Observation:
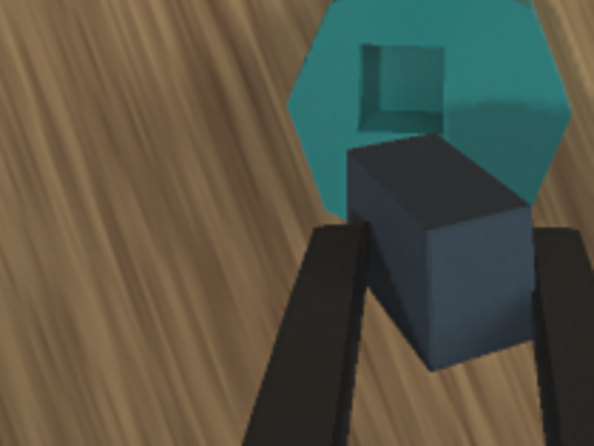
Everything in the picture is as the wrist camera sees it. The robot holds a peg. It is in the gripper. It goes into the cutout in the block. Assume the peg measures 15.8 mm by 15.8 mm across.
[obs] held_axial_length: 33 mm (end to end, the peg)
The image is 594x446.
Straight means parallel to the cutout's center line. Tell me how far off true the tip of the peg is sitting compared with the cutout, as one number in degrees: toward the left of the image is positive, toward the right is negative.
23.5°
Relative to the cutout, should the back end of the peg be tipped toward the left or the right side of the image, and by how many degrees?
Toward the left side, 23.5 degrees
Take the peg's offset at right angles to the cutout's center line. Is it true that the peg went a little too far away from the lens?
Yes
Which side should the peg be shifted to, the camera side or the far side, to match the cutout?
The camera side, 1 mm.
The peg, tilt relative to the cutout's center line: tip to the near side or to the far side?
Far side
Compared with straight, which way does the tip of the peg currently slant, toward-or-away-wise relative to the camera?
Away from the camera
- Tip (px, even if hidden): (391,193)
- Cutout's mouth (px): (401,89)
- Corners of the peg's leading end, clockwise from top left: (347,151), (431,134), (434,233), (349,255)
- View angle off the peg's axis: 28.9°
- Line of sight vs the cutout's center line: 26.0°
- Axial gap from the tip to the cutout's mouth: 32 mm
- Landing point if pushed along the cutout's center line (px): (401,94)
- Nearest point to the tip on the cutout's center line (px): (391,187)
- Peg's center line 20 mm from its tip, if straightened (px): (383,279)
